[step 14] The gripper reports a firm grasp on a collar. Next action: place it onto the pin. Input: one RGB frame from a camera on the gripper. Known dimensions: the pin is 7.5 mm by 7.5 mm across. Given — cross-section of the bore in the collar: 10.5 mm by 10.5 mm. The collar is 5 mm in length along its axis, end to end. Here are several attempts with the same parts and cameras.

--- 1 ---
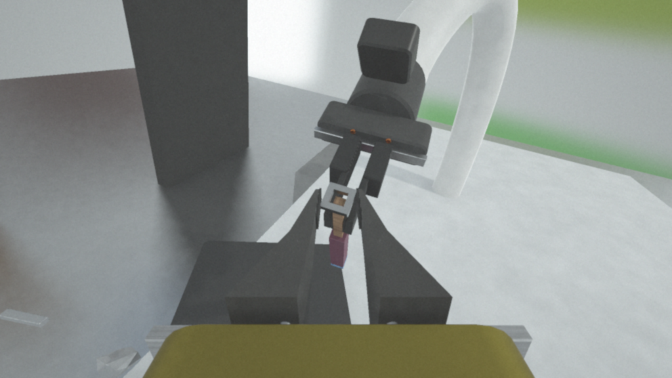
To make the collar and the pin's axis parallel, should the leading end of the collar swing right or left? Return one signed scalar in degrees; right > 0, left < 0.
0
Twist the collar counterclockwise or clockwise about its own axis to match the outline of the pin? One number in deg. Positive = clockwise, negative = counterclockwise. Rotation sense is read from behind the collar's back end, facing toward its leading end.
0
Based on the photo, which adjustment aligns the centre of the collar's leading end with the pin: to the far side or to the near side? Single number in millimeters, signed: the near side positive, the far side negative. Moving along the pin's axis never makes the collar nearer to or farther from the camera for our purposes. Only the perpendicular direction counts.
0
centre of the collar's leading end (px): [338, 200]
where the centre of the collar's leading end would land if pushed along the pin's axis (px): [338, 201]
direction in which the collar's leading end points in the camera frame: [0.00, 0.51, 0.86]

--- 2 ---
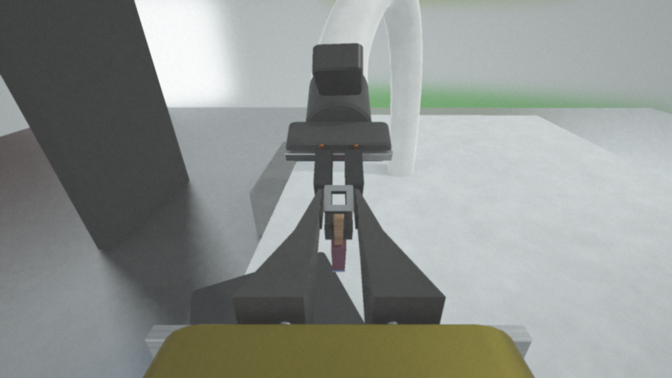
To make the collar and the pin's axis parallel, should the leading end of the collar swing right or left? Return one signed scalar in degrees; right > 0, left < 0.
0
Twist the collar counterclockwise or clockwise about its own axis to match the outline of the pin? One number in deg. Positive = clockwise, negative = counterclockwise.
0
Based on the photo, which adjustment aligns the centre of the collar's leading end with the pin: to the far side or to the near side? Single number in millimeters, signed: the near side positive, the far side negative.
0
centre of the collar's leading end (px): [338, 200]
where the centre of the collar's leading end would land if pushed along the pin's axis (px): [338, 214]
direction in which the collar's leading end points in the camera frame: [0.00, 0.51, 0.86]

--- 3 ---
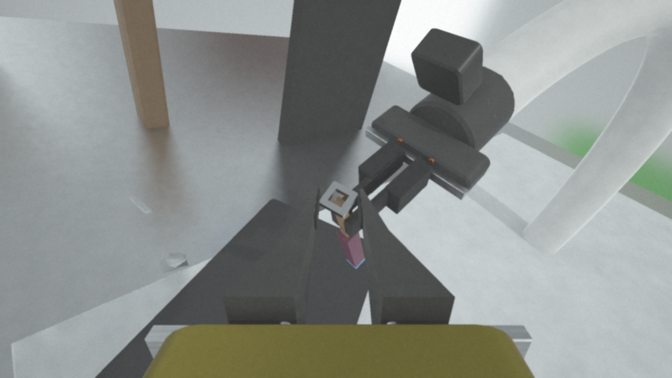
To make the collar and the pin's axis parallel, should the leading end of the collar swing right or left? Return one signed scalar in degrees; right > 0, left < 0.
8
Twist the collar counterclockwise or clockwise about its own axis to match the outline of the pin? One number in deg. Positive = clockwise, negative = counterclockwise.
14
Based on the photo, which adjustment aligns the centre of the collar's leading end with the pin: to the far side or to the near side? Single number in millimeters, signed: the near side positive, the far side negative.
-2
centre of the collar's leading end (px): [338, 200]
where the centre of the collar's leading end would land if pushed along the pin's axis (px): [339, 204]
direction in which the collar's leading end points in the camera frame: [0.00, 0.51, 0.86]

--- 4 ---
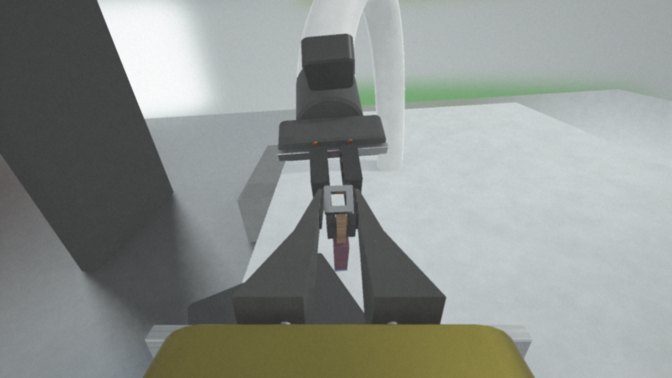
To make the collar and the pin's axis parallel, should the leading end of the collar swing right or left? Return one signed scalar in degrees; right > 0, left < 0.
-3
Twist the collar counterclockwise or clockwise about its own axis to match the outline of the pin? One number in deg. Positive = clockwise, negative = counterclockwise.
-4
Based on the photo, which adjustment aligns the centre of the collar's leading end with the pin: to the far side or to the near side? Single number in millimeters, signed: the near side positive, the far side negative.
1
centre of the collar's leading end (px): [338, 201]
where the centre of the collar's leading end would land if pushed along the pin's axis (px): [338, 209]
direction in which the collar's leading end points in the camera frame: [0.05, 0.47, 0.88]
